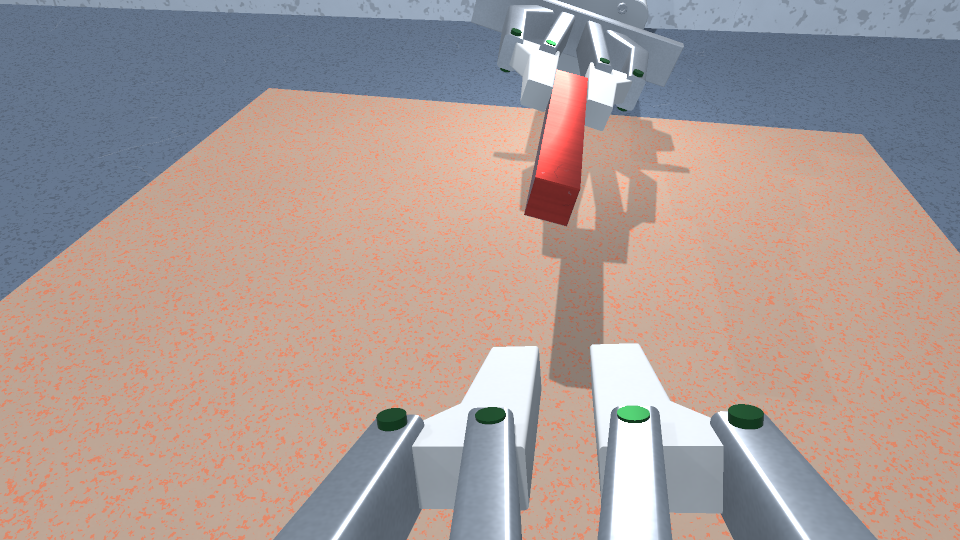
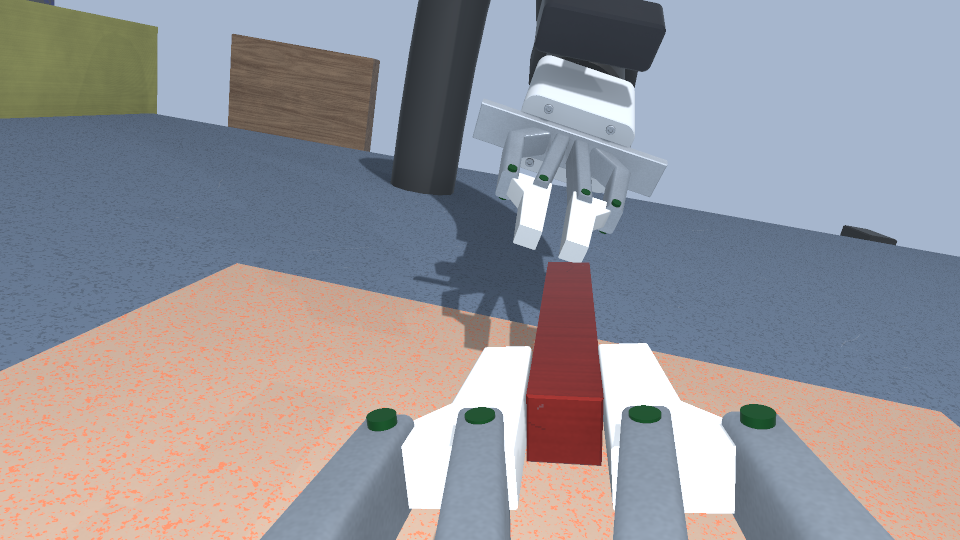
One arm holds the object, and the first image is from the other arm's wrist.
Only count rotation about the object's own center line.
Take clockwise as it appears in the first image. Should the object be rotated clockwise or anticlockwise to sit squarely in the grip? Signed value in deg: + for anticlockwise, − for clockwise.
-3
